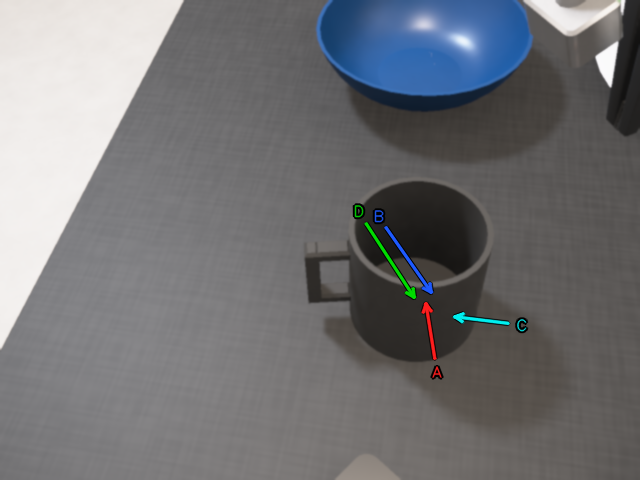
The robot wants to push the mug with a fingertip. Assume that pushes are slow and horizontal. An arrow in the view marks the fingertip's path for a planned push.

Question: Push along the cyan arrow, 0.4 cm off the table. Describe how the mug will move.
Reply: It slides along with almost no turn.
